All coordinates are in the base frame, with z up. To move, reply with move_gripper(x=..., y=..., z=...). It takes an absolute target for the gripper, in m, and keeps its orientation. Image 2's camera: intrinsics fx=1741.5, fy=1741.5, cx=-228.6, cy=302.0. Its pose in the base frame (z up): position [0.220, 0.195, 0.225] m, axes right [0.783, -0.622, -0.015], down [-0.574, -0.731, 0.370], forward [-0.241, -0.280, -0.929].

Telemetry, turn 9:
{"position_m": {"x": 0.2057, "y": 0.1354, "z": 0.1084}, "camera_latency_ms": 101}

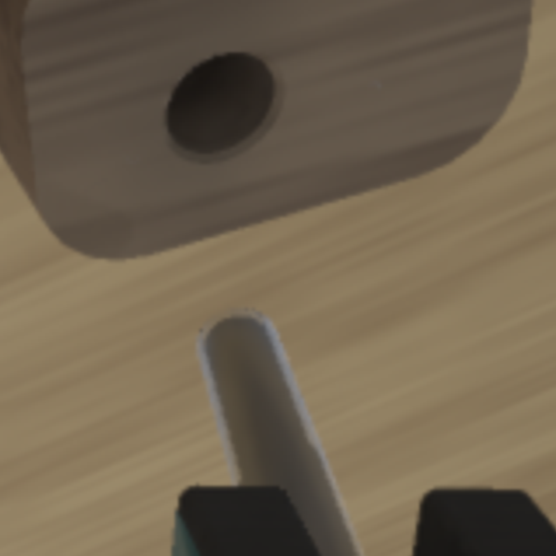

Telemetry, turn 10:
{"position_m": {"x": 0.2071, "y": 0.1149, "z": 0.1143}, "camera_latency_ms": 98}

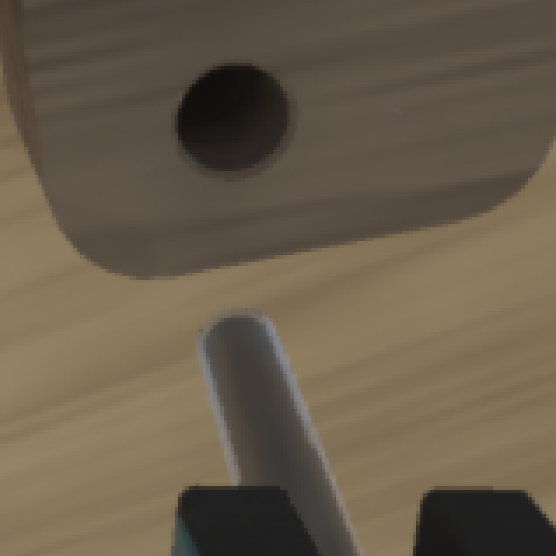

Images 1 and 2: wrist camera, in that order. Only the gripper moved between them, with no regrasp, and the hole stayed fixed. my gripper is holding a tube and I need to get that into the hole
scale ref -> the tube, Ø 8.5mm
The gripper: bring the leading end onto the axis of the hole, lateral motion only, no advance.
move_gripper(x=0.2205, y=0.1300, z=0.1143)
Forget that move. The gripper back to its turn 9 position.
move_gripper(x=0.2057, y=0.1354, z=0.1084)
